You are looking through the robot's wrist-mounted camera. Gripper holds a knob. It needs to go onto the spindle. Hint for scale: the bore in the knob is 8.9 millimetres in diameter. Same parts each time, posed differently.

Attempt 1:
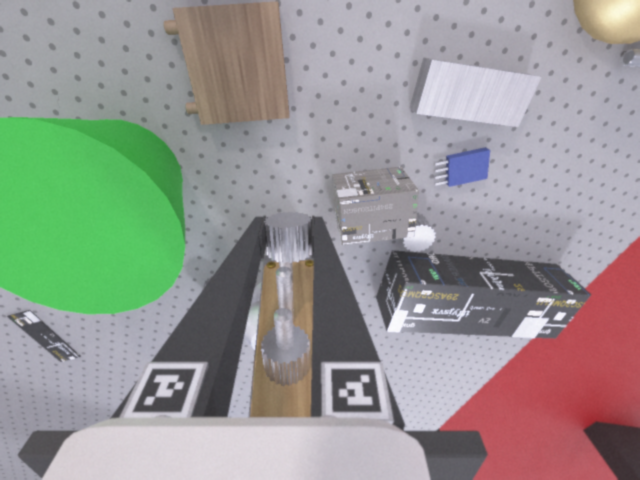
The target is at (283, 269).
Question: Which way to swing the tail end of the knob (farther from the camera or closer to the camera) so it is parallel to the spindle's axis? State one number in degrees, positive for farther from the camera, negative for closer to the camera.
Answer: -11
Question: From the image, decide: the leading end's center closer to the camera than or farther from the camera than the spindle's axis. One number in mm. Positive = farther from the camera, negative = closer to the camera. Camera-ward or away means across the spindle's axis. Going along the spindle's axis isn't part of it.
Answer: 0.7

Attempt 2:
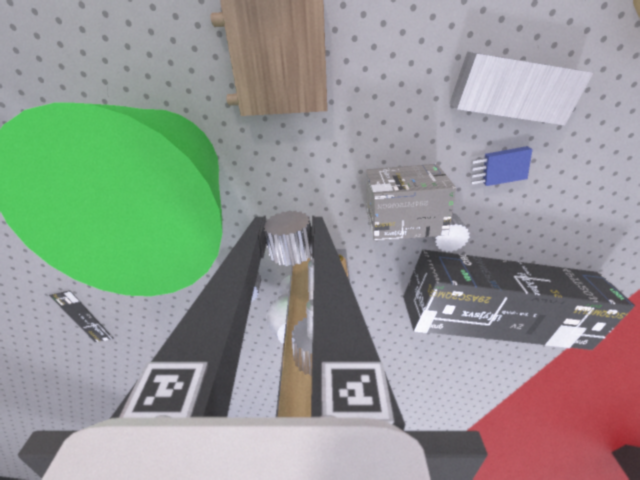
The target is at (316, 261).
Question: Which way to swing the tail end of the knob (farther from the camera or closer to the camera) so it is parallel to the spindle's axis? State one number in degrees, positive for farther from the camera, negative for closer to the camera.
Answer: -1
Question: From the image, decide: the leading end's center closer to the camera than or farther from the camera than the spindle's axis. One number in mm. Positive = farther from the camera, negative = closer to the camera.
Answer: 0.9

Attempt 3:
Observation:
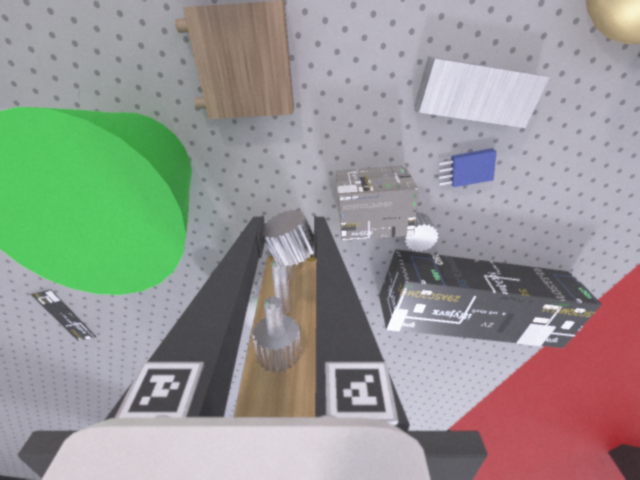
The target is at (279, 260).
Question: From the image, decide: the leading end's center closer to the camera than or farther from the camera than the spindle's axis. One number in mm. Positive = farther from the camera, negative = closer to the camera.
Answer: -4.7

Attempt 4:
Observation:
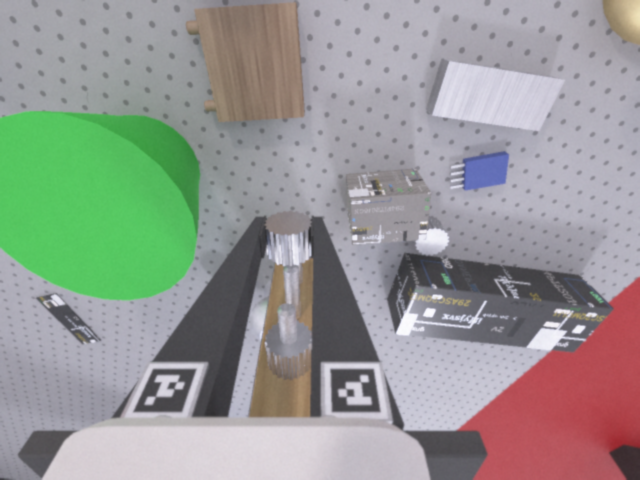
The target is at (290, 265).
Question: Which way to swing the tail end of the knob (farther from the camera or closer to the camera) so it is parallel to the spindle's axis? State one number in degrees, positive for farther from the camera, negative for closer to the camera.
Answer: 0
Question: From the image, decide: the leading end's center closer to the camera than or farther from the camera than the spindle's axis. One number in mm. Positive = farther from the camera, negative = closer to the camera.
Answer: 0.0

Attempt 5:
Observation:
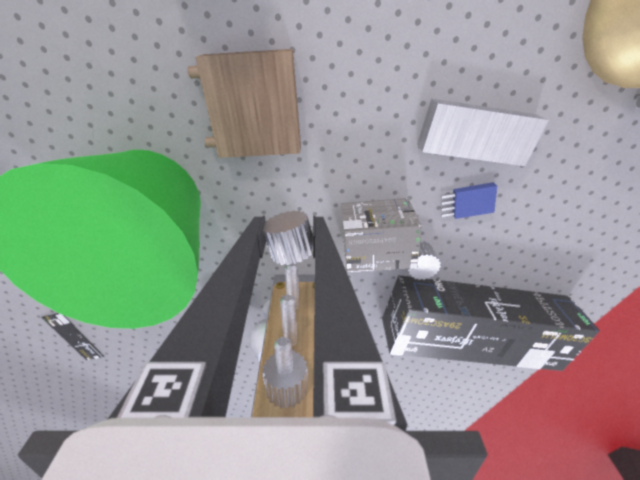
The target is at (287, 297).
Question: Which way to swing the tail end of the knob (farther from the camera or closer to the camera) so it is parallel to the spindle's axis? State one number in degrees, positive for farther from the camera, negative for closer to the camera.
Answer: -6
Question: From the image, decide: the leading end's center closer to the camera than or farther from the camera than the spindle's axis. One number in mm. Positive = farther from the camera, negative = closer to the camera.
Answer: 1.6

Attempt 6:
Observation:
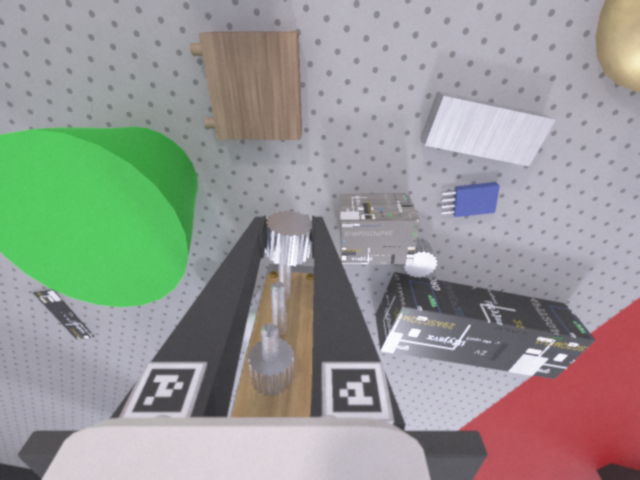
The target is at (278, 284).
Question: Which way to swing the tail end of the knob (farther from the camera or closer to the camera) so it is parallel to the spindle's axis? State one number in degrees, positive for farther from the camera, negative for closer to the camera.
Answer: 1
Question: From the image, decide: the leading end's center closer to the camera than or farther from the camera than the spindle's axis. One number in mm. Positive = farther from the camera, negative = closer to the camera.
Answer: 1.1

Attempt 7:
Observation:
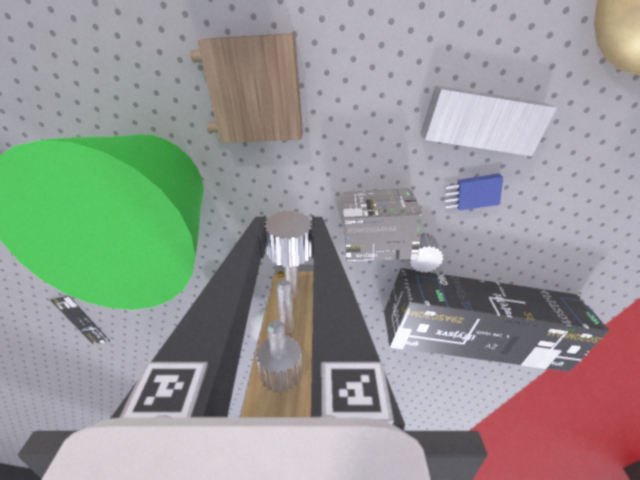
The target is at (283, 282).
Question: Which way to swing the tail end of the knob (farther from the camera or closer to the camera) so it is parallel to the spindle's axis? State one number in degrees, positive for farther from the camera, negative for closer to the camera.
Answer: 6
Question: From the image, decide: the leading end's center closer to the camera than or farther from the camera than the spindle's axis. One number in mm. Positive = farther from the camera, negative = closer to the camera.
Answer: -0.6

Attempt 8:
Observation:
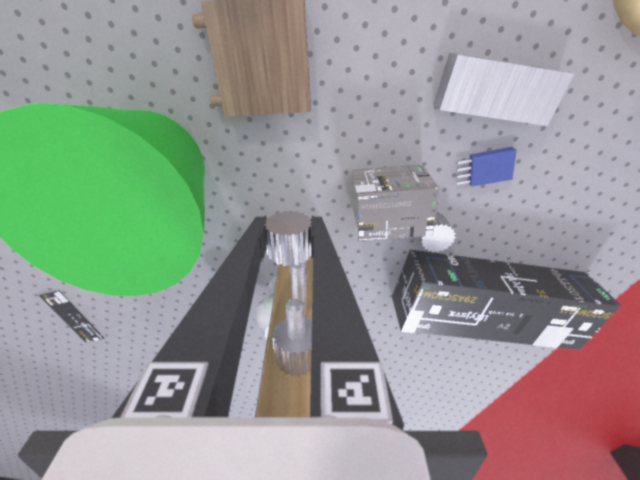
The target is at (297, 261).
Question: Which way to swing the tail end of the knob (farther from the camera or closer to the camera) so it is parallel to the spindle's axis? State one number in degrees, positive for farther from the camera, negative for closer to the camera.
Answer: 0
